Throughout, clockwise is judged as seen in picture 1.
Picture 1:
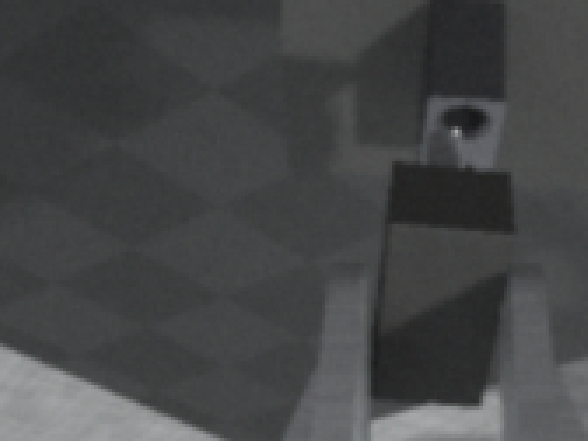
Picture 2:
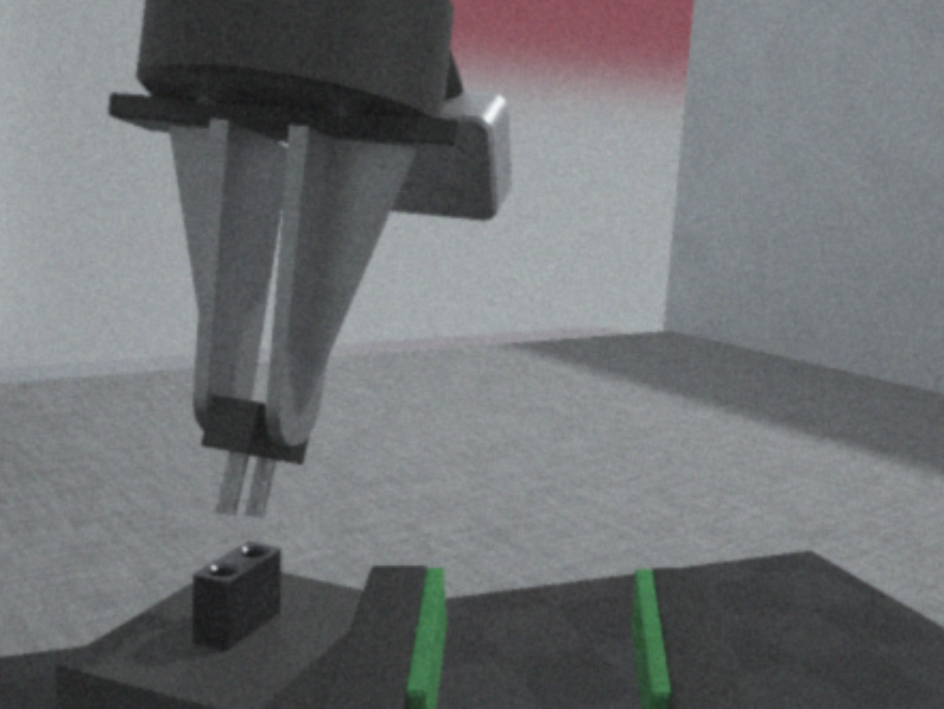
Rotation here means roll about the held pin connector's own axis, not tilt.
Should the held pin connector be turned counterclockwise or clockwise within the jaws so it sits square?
Counterclockwise
